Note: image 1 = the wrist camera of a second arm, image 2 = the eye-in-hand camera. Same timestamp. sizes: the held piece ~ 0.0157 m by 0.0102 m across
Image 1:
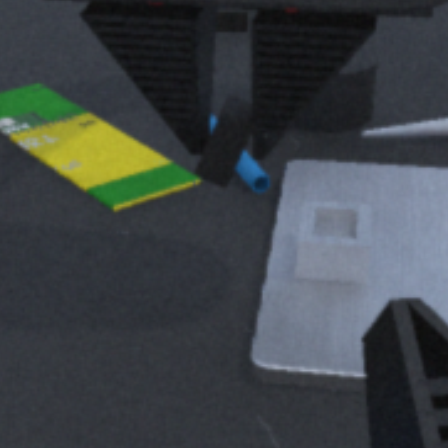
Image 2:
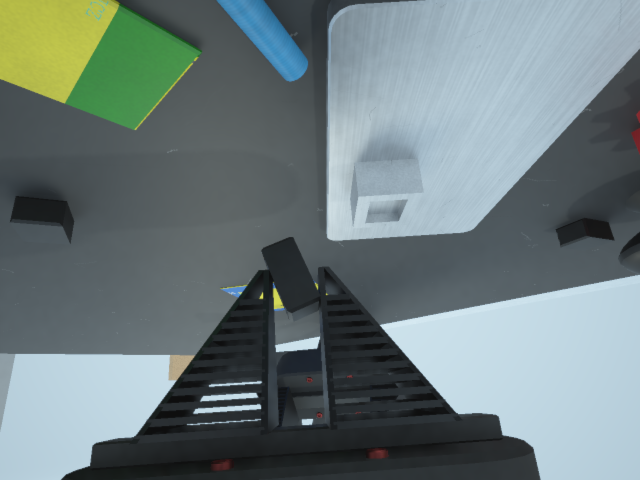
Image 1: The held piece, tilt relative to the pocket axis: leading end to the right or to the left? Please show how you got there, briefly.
Leading end at (213, 171)
20 mm back along its center line: (240, 113)
If it were straight, that would be at (214, 107)
The difference has a component of 25.8 px to the right
At about 3.6 px/mm, that's 25.8 / 3.6 = 7.2 mm
Its rear end leans asin(7.2 / 20) = 21° that way, so its leading end points to the left
=> left
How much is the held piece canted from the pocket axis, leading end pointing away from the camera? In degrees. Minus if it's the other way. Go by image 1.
1
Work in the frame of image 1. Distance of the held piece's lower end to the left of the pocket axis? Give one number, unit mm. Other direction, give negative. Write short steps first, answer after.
Leading end at (213, 171), pocket at (335, 222)
Gap along the axis ≈ 12.0 mm
Pushed straight in, it lands at (213, 208)
Its miss has a component of 123.1 px to the left
Scale that way ≈ 3.5 px/mm
Offset = 123.1 / 3.5 = 35.2 mm
=> 35.2
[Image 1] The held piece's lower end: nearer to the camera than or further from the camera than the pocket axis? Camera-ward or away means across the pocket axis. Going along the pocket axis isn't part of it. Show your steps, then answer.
Image 1: leading end at (213, 171), pocket at (335, 222)
Image 2: leading end at (278, 250), pocket at (385, 212)
Let g be the gap along the axis, d the offset away from image 1's camera, and s the offset to the right in image 1
s ≈ -35.2 mm
In image 1 it looks 12.2 mm out along the axis: 0.88 g + 0.47 d + 0.03 s = 12.2
In image 2 it looks 7.2 mm out along the axis: 0.92 g - 0.39 d + 0.05 s = 7.2
Solving: g = 12.1 mm, d = 5.6 mm
=> further
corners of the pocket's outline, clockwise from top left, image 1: (316, 207), (357, 210), (356, 238), (313, 235)
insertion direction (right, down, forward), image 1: [0.02, 0.88, 0.48]
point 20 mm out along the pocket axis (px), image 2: (392, 270)
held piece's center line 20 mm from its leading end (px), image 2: (303, 308)
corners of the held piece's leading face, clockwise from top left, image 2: (263, 247), (289, 236), (291, 252), (267, 262)
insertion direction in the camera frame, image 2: [-0.06, -0.94, 0.35]
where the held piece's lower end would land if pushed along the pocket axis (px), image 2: (277, 215)
